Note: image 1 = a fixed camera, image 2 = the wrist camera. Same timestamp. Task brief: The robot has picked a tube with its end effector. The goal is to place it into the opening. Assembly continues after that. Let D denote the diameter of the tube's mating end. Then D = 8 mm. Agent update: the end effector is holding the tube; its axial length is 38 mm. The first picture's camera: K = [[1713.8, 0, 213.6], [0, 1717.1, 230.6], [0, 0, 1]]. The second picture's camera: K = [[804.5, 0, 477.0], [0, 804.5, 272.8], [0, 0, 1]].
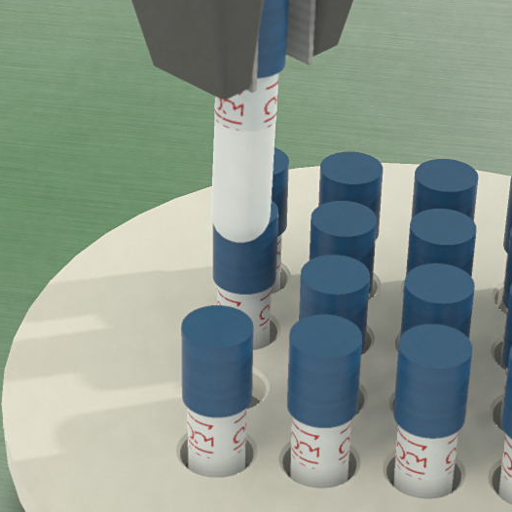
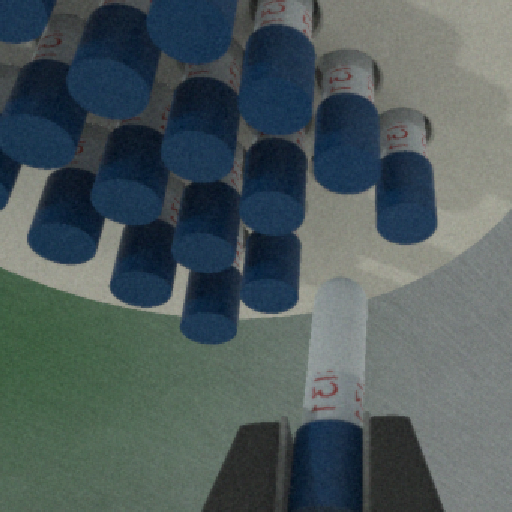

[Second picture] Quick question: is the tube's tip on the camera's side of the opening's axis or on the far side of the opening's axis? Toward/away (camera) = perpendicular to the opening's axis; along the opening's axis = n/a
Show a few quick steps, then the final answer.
The second picture: tip at x=342, y=283, opening at x=337, y=170
The first picture: tip at x=239, y=237, opening at x=230, y=386
Let g be the gap along the axis, d the offset away from the second picture's camera, and s the offset to the right in the second picture
s ≈ 1.1 mm
In the second picture it looks 17.3 mm out along the axis: 0.69 g + 0.73 d = 17.3
In the first picture it looks 1.0 mm across the axis (right is positive): -0.66 d - 0.75 s = 1.0
Solving: g = 28.0 mm, d = -2.8 mm
So: camera's side
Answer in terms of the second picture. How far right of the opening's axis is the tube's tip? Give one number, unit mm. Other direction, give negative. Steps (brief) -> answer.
Tip at x=342, y=283, opening at x=337, y=170
Gap along the axis ≈ 28.1 mm
Pushed straight in, it lands at x=344, y=159
Its miss has a component of 6.3 px right
Scale that way ≈ 5.68 px/mm
Offset = 6.3 / 5.68 = 1.1 mm
So: 1.1
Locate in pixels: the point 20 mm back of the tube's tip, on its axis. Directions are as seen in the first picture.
x=245, y=107
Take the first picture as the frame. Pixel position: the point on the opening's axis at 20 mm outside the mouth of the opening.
x=232, y=274
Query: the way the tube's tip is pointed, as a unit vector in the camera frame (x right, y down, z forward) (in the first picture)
[-0.03, 0.85, 0.52]
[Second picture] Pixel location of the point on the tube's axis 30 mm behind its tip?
x=329, y=460
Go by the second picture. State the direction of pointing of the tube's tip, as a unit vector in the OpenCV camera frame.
[-0.05, -0.77, 0.63]
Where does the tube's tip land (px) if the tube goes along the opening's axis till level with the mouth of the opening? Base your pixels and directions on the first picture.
x=237, y=398
